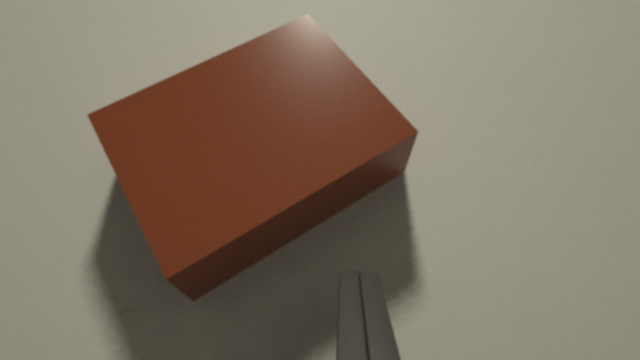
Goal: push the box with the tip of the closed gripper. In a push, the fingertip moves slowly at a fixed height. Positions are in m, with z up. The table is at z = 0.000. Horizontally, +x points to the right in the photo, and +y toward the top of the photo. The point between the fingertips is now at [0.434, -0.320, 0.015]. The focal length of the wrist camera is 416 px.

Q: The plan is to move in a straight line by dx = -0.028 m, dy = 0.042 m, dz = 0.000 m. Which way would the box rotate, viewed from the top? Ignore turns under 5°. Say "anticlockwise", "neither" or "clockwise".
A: neither

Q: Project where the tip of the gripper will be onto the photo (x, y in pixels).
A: [279, 174]

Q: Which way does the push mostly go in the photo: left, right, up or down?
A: up

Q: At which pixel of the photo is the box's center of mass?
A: [255, 145]

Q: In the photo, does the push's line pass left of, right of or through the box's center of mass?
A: Through it

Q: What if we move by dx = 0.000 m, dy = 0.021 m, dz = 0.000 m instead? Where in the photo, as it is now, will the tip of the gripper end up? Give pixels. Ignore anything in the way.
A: [355, 226]

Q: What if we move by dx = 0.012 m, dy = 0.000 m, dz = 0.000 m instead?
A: [395, 285]
